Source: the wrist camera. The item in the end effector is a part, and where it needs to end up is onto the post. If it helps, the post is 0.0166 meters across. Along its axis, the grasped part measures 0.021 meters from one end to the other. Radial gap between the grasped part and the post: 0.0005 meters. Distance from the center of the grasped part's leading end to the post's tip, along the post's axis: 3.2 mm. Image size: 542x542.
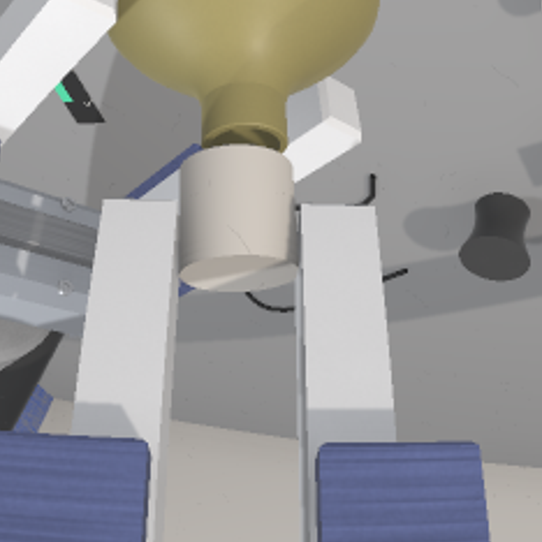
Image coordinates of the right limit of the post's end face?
[288, 145]

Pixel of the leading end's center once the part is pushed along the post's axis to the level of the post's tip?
[235, 155]

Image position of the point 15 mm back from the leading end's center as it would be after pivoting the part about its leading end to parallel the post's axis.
[237, 241]

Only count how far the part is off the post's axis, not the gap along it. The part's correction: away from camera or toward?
Toward the camera.

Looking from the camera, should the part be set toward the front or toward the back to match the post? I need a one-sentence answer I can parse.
It should be set toward the front.

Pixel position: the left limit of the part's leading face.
[179, 172]

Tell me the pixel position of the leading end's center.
[235, 169]

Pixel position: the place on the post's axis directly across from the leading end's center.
[245, 161]

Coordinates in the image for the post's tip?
[244, 146]

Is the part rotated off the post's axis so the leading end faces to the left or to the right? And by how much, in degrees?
0°

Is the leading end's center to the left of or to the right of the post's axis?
left

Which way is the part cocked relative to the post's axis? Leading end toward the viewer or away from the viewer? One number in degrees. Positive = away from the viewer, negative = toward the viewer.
-3
